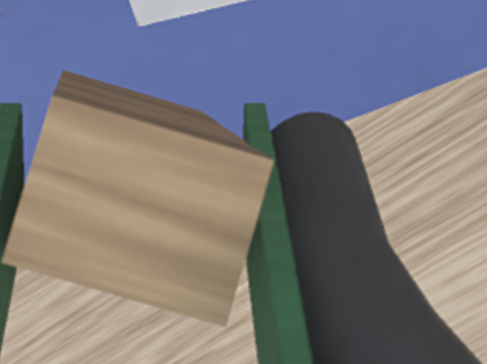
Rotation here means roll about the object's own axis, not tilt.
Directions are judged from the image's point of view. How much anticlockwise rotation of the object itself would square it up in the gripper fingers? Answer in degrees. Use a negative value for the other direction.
+16.5
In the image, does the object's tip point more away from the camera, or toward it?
away
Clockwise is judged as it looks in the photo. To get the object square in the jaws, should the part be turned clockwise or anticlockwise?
anticlockwise
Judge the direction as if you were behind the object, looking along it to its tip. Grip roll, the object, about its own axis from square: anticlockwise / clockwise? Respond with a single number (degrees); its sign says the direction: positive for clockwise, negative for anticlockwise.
+16.5
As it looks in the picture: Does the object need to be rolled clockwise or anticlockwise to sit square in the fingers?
anticlockwise
